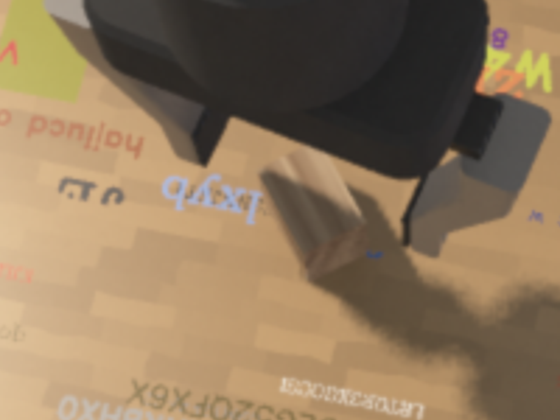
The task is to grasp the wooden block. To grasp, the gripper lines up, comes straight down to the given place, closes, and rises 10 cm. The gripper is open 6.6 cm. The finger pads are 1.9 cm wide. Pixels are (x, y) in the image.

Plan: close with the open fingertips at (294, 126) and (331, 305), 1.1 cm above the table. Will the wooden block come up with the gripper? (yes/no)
yes
